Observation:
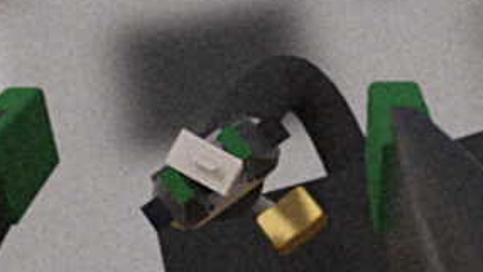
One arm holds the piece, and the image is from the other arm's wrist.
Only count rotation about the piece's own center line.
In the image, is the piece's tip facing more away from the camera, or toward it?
toward
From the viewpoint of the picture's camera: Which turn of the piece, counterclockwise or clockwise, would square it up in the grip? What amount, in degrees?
26 degrees clockwise
